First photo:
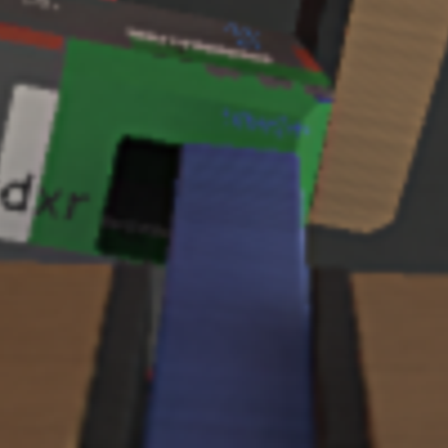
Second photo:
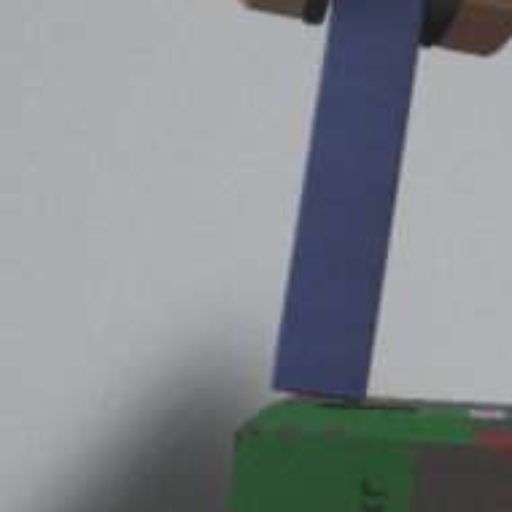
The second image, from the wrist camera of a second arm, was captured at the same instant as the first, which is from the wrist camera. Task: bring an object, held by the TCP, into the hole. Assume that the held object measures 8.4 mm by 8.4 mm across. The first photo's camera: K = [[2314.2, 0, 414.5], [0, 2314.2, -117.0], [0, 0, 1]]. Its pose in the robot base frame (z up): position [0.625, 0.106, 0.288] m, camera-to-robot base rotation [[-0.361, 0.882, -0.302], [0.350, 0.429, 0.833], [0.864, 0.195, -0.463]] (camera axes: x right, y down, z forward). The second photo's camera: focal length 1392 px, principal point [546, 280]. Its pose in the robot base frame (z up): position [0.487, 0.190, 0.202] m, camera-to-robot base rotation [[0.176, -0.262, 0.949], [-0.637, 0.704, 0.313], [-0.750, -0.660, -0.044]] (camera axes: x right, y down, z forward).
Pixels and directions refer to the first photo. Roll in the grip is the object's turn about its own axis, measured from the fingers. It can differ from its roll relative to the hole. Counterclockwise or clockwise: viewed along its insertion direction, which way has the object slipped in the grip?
It has slipped clockwise in the grip.

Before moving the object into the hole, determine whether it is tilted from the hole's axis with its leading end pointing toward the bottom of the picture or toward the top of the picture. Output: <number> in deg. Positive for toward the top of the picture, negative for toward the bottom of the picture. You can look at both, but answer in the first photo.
3

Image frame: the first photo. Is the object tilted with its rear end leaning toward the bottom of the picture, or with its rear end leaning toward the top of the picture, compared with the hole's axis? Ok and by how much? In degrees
down, 3 deg

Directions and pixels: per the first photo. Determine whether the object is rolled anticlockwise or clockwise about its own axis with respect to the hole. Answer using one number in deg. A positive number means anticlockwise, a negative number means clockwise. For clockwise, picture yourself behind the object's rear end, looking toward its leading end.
6

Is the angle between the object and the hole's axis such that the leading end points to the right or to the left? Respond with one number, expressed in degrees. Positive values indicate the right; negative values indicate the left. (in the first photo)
6

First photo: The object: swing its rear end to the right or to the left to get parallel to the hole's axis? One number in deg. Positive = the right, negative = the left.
6
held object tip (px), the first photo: [235, 203]
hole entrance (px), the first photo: [167, 204]
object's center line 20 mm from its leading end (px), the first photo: [231, 292]
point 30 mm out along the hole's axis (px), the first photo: [197, 316]
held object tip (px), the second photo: [316, 395]
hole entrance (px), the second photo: [369, 406]
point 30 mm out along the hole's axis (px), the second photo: [389, 79]
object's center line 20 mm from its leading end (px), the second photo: [350, 179]
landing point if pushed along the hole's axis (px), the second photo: [316, 404]
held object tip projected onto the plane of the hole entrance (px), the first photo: [234, 201]

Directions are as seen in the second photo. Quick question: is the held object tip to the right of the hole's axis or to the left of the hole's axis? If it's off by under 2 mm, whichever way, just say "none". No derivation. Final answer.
left
